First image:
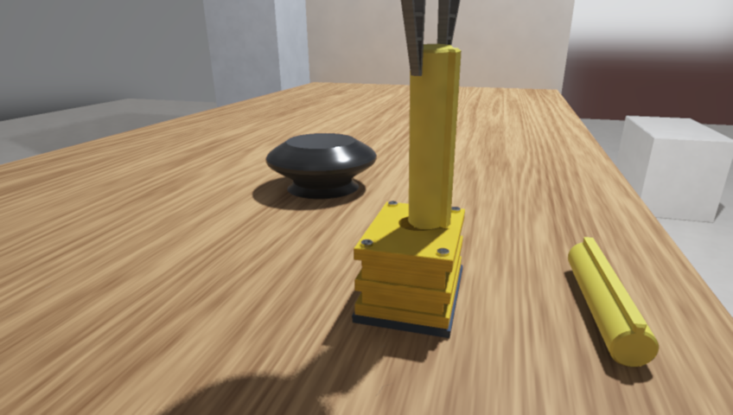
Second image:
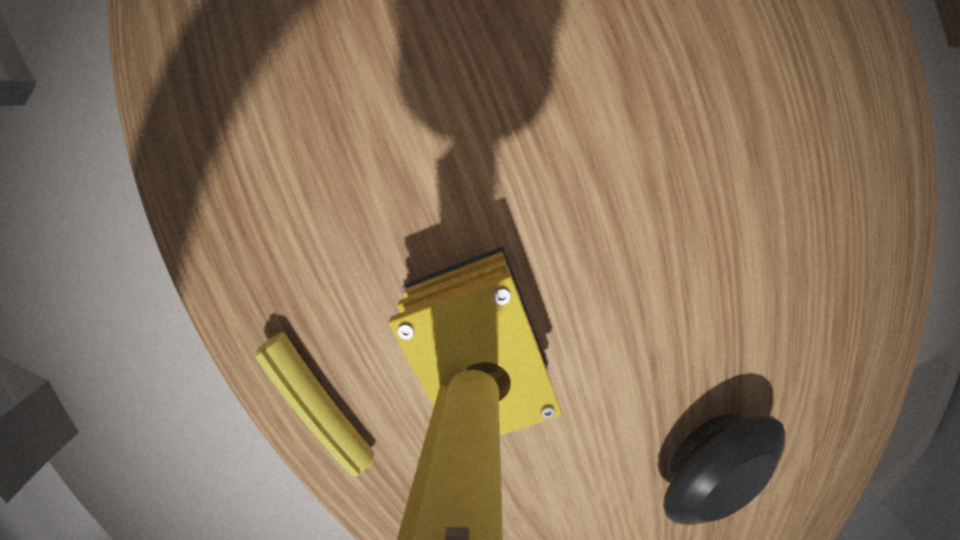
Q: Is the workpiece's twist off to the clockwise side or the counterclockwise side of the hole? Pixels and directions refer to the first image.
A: clockwise
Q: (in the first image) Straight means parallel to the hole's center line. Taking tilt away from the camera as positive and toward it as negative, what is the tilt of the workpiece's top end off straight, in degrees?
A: -7°
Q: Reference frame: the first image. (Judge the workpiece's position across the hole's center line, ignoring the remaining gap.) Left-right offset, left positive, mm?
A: -5 mm
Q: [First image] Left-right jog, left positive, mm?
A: 5 mm
